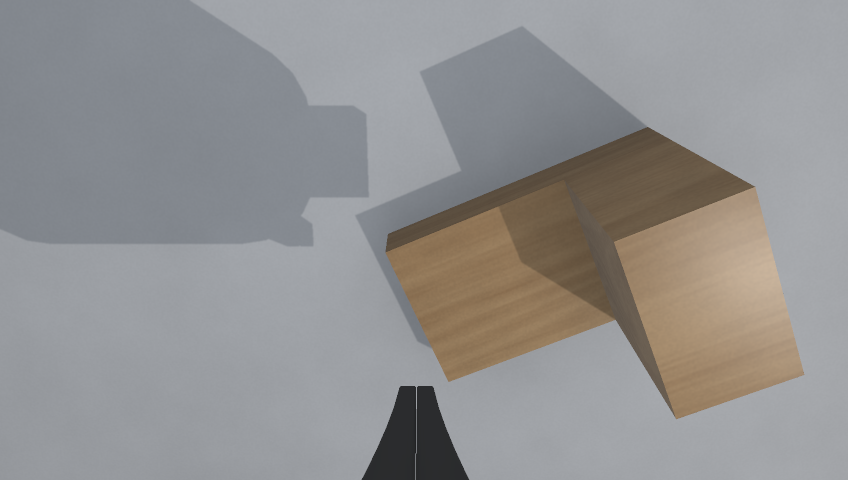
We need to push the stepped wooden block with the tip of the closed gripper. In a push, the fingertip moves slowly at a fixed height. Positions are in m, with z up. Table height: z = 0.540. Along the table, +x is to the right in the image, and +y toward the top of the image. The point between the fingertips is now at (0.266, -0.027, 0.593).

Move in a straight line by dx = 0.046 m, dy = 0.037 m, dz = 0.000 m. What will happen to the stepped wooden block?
It slides, and turns clockwise by about 15° (seen from above).
